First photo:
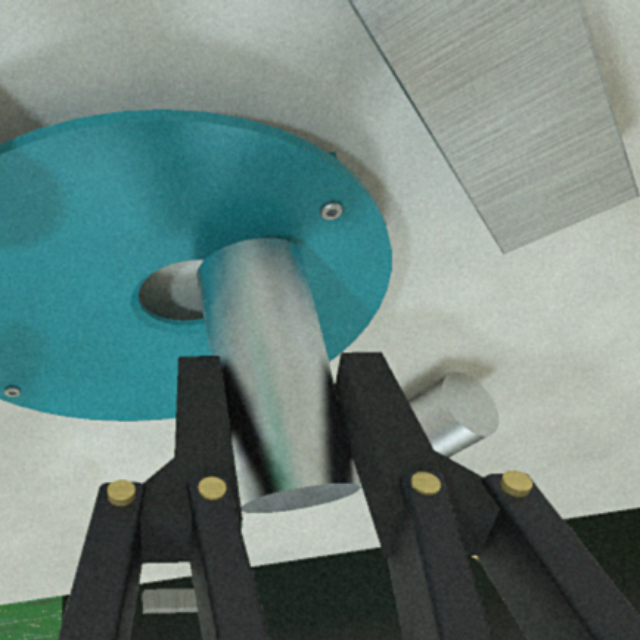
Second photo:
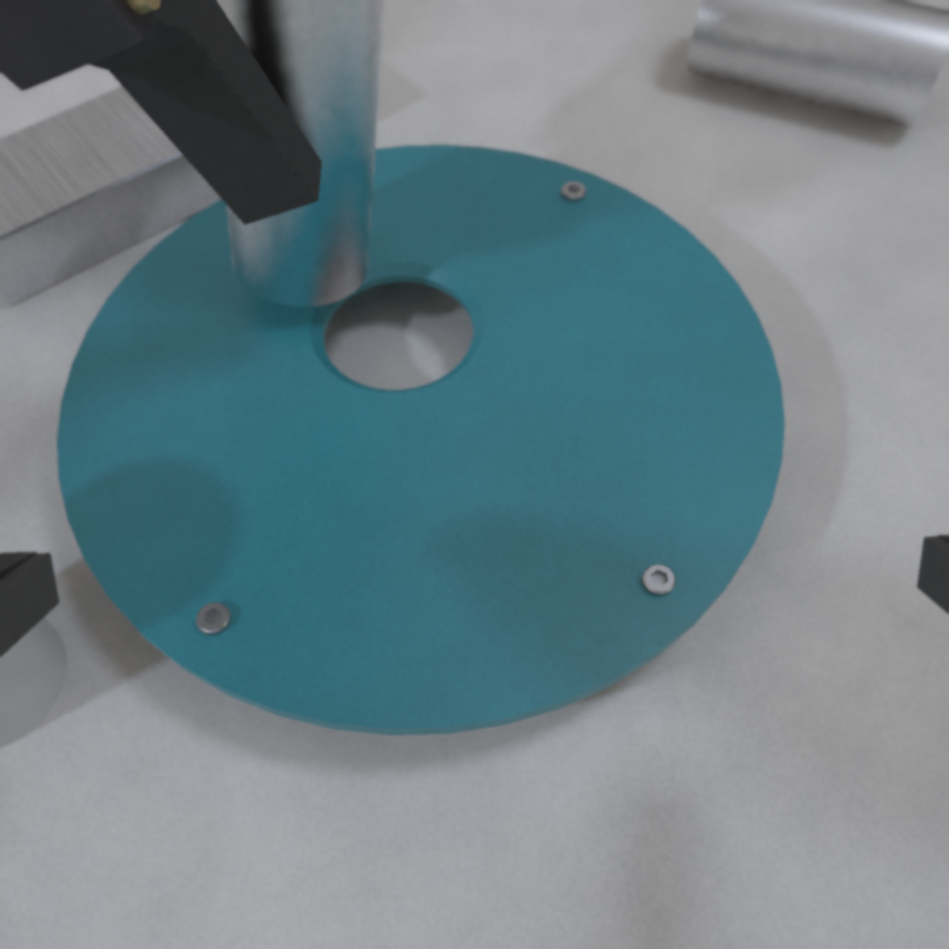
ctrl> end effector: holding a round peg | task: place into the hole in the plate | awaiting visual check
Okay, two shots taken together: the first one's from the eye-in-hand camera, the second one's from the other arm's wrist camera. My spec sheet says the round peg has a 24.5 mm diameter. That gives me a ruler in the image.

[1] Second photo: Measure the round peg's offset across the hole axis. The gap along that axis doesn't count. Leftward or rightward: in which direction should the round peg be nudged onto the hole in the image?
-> Rightward

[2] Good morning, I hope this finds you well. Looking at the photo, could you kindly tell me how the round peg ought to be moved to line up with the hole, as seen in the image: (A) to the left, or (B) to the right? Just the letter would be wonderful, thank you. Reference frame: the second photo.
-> B

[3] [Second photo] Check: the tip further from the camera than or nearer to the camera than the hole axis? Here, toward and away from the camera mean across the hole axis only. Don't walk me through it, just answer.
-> further

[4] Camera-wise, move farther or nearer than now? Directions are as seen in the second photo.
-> Nearer

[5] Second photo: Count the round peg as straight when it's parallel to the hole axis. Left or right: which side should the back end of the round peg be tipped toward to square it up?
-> Left

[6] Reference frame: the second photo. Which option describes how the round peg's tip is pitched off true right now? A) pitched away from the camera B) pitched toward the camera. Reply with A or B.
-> B
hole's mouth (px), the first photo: [192, 299]
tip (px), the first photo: [248, 267]
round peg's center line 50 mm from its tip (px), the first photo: [295, 479]
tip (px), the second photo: [301, 260]
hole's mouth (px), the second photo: [397, 324]
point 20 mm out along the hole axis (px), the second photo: [386, 239]
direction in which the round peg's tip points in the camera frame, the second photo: [-0.15, 0.59, 0.79]
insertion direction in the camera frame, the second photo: [0.01, 0.53, 0.85]
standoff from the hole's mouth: 5 mm
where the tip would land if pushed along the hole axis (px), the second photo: [305, 278]
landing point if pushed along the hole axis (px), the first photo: [246, 252]

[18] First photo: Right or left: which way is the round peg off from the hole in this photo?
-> It's off to the right.

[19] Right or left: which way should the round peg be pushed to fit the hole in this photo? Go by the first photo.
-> It should be pushed to the left.
